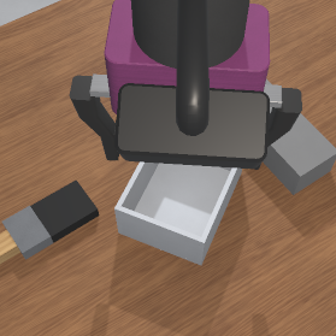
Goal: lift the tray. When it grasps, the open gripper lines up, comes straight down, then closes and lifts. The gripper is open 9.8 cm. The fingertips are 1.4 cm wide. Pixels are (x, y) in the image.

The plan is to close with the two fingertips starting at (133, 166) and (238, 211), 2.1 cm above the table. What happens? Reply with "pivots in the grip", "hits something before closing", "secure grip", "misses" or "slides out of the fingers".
secure grip
